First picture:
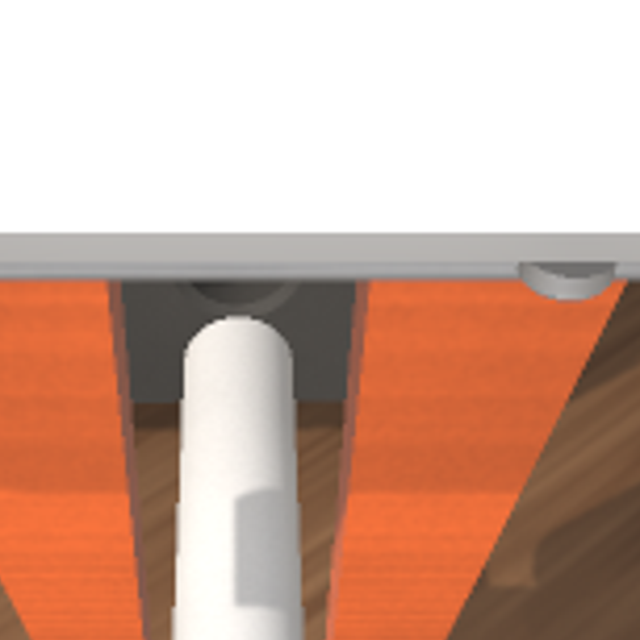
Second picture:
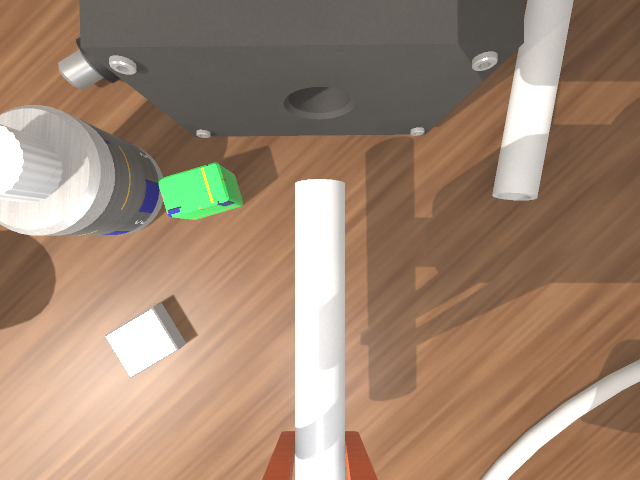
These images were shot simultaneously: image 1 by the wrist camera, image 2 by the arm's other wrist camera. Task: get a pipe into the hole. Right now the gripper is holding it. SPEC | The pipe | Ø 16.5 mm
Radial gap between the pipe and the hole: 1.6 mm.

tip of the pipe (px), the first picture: x=238, y=365
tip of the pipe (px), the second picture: x=320, y=184

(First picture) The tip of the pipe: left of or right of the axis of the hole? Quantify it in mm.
left, 0.1 mm
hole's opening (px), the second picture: x=319, y=105
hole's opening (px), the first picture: x=237, y=257

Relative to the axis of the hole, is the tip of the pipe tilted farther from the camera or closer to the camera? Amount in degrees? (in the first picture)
farther, 1°

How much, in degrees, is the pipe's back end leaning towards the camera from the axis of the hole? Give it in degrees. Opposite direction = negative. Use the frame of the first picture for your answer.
1
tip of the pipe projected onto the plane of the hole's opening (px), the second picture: x=319, y=107
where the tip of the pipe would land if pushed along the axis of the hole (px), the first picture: x=236, y=267
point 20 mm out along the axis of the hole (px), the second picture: x=320, y=167
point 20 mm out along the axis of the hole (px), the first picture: x=238, y=334
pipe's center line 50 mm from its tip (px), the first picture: x=238, y=605

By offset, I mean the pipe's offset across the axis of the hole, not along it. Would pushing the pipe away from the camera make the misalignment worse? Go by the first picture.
Yes

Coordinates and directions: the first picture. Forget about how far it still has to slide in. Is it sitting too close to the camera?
No
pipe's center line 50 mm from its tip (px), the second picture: x=320, y=335

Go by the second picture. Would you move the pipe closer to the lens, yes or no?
Yes
